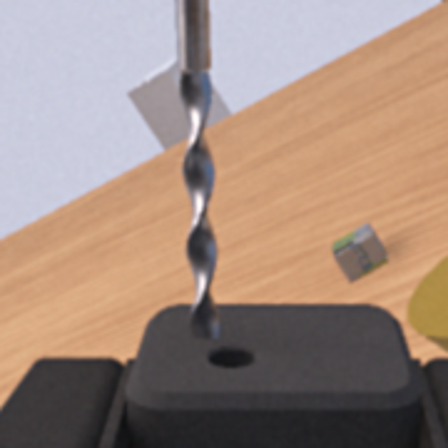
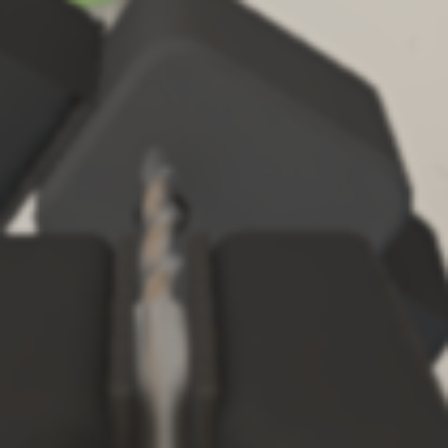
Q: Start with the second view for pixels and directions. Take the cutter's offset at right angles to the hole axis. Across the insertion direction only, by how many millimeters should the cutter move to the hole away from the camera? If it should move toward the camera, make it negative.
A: +5 mm
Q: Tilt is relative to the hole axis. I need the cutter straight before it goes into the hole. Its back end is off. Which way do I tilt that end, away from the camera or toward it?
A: Away from the camera.
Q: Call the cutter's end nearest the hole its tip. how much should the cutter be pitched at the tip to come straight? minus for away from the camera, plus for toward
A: +2°
